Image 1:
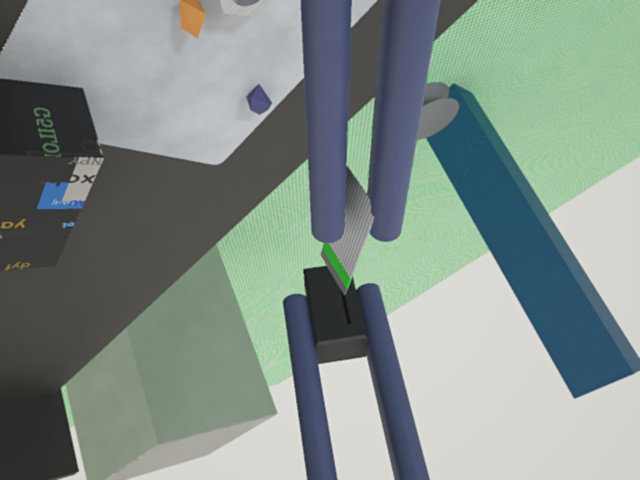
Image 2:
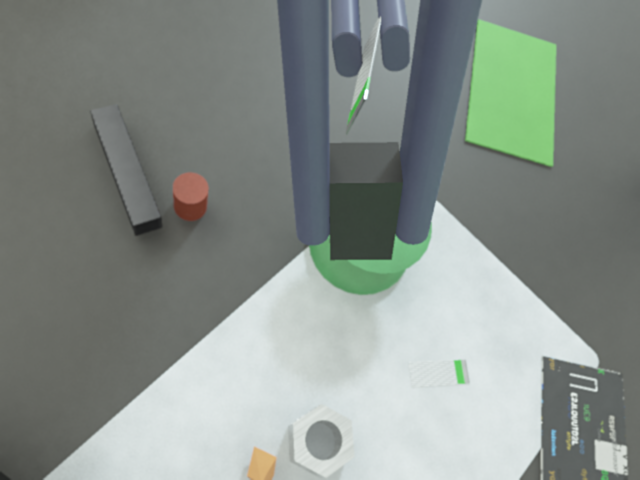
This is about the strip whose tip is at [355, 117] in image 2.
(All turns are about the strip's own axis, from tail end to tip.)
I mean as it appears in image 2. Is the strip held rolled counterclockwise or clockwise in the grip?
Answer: clockwise
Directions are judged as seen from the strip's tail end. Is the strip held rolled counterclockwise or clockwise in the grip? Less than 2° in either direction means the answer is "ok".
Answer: counterclockwise
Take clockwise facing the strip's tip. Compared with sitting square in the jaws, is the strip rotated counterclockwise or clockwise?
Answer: clockwise
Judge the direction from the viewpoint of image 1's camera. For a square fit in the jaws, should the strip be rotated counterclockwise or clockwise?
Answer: clockwise
